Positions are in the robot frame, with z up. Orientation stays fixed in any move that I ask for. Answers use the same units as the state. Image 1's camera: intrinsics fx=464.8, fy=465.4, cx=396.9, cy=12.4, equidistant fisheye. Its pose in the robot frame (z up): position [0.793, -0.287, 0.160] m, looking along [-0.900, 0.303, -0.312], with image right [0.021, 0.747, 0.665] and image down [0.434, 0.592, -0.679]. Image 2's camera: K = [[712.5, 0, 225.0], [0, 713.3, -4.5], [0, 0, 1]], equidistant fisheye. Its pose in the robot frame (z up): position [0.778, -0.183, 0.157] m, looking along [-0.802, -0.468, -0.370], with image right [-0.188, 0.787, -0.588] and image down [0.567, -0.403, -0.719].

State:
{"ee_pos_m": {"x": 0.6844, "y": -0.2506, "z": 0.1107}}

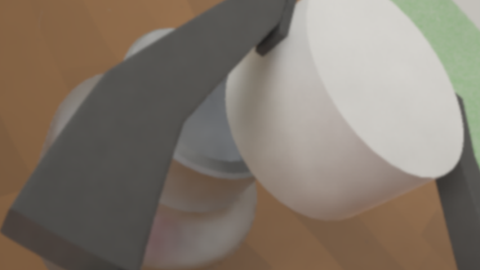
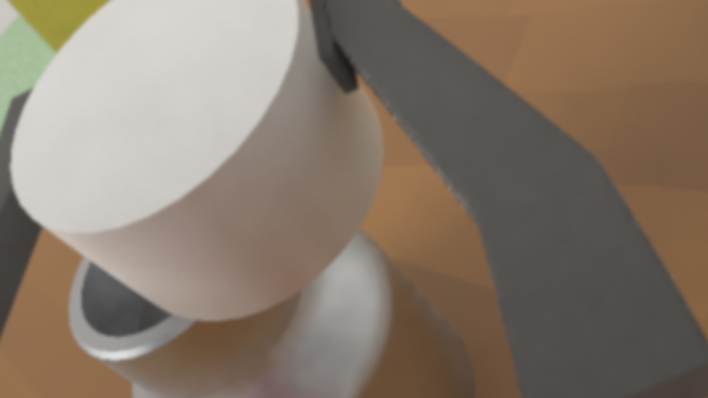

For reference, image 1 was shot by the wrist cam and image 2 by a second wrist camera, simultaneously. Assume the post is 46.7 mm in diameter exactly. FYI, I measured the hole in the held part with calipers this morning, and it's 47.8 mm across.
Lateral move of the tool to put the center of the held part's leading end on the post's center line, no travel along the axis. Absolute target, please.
{"x": 0.6887, "y": -0.2769, "z": 0.1107}
